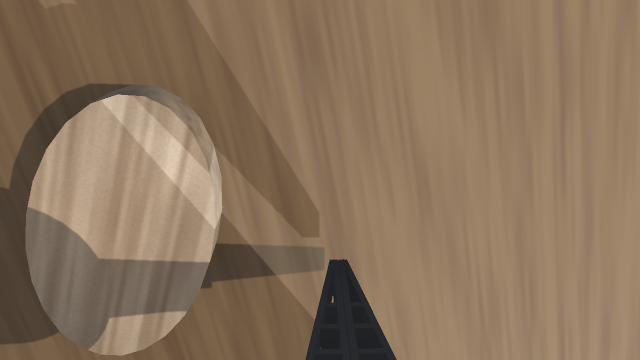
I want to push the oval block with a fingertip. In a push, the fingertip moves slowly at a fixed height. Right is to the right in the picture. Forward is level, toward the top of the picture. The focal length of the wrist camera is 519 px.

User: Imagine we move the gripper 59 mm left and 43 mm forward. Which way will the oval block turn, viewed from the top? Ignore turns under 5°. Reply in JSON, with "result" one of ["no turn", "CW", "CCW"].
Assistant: {"result": "CCW"}
